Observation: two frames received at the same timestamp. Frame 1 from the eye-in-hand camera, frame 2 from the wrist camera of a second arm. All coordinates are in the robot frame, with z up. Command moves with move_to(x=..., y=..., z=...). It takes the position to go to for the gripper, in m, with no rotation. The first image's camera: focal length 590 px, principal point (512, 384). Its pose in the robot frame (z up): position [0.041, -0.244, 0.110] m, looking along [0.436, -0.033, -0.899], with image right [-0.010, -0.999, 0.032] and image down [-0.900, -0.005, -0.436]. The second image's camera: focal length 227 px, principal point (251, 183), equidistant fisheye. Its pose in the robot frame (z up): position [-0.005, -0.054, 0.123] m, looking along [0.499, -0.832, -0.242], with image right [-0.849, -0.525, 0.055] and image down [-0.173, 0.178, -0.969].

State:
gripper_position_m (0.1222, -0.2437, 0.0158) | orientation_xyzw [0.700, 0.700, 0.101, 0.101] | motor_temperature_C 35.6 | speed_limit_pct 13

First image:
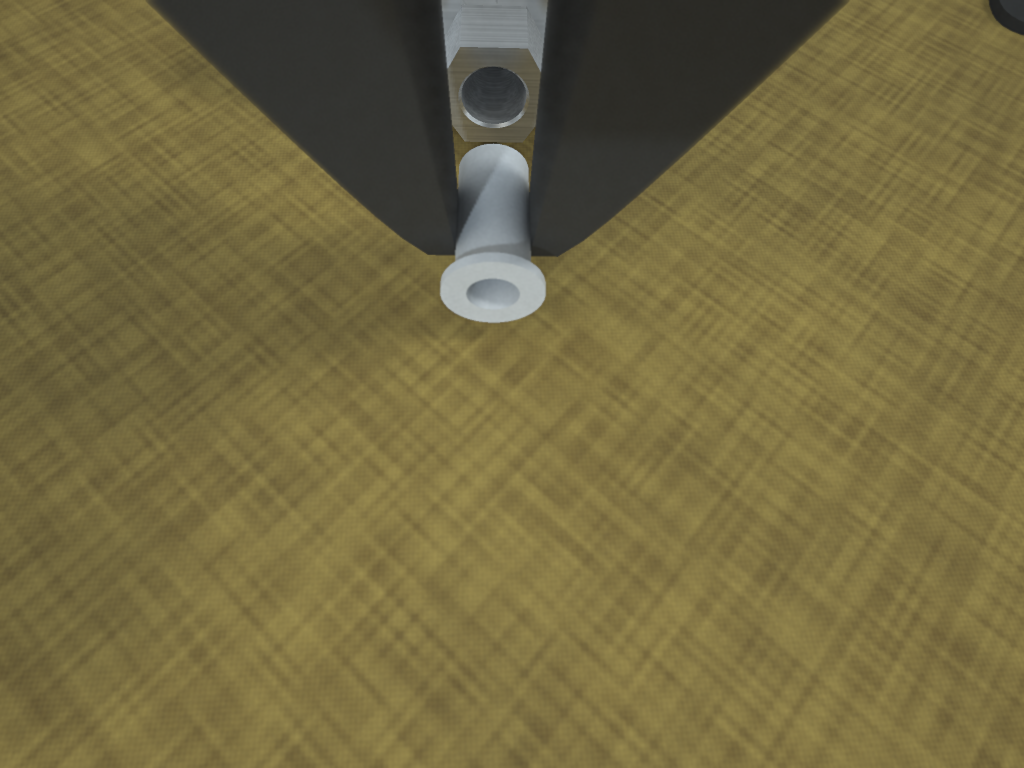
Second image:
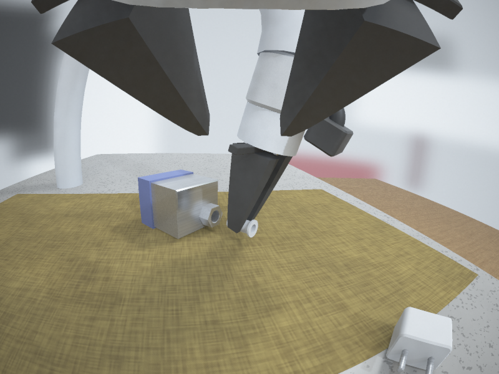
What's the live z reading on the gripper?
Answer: 0.0158
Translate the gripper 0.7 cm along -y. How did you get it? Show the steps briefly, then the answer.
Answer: Now at (0.1222, -0.2437, 0.0158)
Move by (0.0000, -0.0070, 0.0000)
x: 0.1222 + 0.0000 = 0.1222
y: -0.2437 - 0.0070 = -0.2507
z: 0.0158 + 0.0000 = 0.0158
So: move_to(x=0.1222, y=-0.2507, z=0.0158)
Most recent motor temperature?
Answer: 35.6 C
